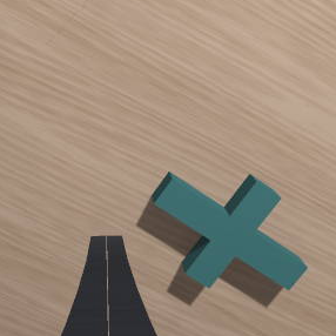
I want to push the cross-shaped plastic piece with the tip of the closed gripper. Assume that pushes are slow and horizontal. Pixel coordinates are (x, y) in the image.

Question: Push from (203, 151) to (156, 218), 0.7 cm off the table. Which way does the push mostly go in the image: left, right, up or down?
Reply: down

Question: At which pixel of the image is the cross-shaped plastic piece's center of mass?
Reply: (229, 231)

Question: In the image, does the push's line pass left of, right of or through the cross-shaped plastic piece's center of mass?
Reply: Left of it

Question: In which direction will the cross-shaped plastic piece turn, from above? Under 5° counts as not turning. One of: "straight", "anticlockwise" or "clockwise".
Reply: anticlockwise
